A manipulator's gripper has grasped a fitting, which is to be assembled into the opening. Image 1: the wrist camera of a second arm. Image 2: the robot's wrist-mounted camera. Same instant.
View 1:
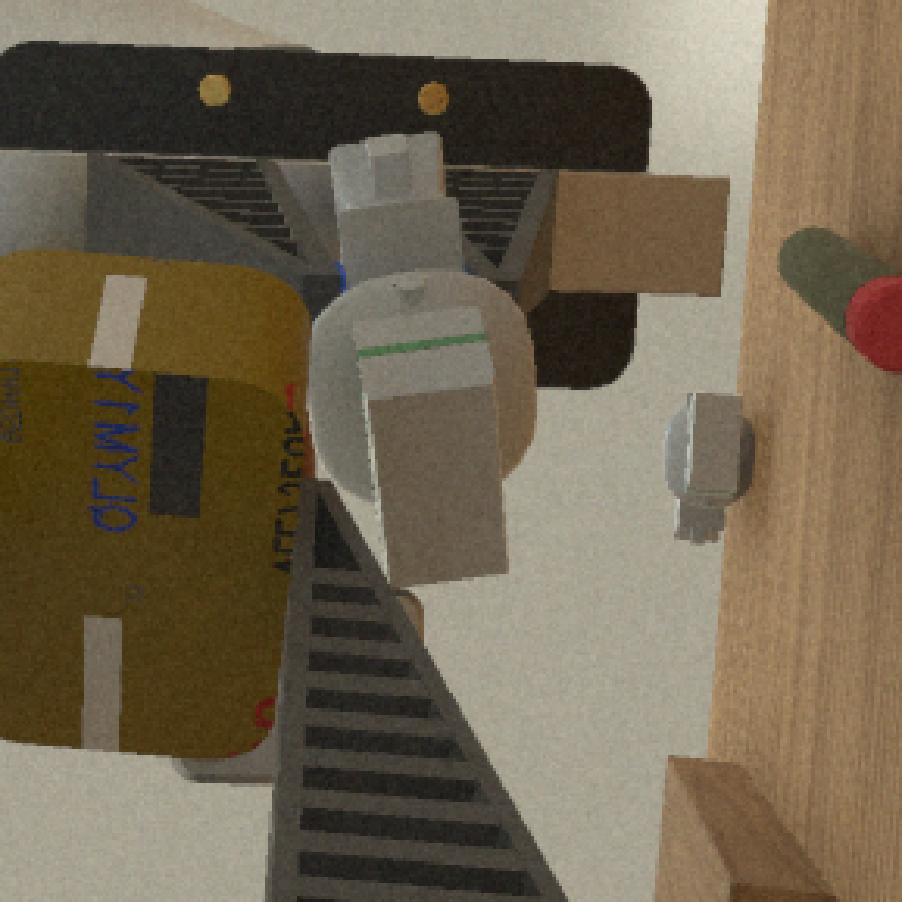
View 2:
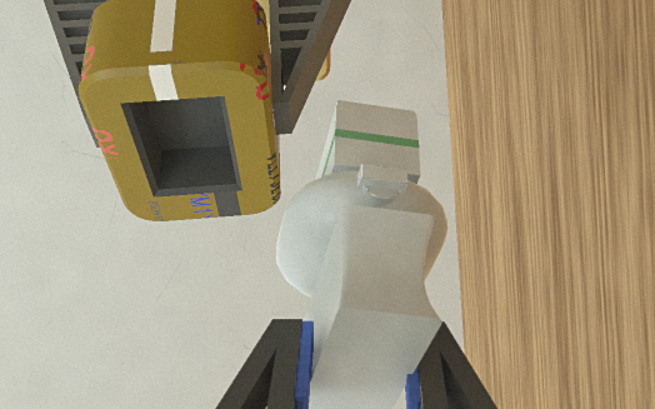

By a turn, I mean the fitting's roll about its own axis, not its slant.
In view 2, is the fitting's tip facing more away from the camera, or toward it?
away
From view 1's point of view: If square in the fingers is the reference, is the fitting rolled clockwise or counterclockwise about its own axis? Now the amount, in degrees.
counterclockwise, 11.4°
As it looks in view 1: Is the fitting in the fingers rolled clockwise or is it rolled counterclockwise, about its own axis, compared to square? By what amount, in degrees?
counterclockwise, 11.4°
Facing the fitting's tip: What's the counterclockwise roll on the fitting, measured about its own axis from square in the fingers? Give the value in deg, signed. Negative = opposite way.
11.4
